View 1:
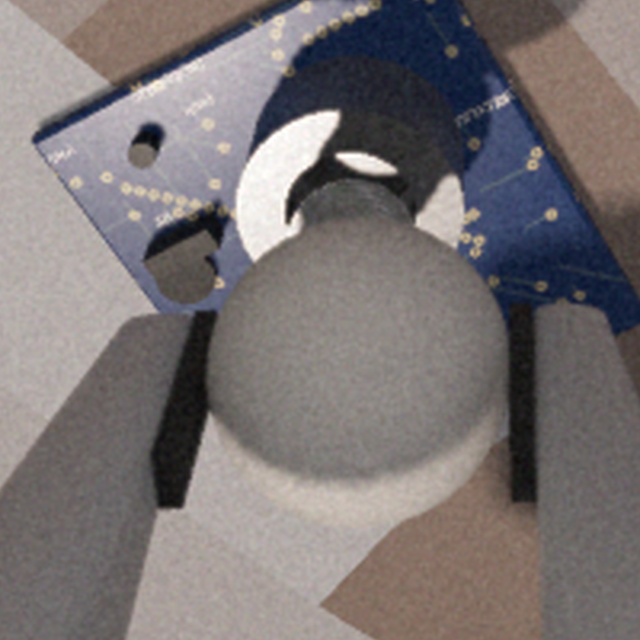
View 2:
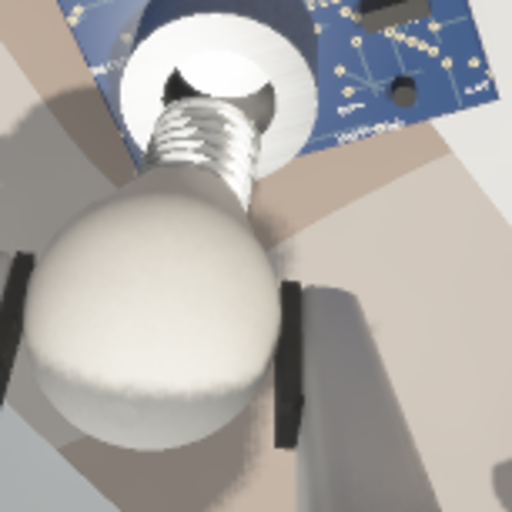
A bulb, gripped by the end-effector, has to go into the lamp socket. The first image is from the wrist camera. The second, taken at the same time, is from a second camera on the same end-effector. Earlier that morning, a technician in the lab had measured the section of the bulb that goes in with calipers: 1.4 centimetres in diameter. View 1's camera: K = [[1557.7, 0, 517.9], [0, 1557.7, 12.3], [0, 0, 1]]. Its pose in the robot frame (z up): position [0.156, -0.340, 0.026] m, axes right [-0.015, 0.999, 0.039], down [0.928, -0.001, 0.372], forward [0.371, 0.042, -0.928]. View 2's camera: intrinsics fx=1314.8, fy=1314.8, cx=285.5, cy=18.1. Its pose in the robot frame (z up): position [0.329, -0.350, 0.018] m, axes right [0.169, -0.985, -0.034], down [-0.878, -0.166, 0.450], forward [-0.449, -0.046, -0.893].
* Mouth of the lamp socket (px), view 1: (350, 212)
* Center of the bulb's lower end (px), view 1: (351, 236)
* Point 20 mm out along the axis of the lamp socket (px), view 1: (338, 310)
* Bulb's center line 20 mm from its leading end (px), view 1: (357, 318)
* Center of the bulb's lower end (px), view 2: (208, 137)
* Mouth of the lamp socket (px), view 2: (218, 102)
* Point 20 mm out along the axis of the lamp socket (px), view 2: (205, 189)
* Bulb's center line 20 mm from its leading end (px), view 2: (174, 247)
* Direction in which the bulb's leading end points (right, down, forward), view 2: [0.14, -0.54, 0.83]
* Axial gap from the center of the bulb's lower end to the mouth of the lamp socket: 7 mm
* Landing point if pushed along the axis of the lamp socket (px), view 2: (213, 108)
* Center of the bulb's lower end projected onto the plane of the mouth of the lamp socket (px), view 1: (355, 204)
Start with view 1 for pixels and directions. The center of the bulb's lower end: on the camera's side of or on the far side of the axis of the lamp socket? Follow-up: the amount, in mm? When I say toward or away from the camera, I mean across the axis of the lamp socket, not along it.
1 mm to the camera's side
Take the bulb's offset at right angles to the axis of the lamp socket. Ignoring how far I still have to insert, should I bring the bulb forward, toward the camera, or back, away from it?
I should bring it back.
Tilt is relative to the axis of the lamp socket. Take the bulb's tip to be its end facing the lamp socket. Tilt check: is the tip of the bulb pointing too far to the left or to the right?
left
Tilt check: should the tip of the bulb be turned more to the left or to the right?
right
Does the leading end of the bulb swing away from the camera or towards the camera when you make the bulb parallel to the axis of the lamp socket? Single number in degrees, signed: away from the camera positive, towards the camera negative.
-8
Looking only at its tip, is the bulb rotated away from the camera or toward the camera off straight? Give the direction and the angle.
Away from the camera, 8°
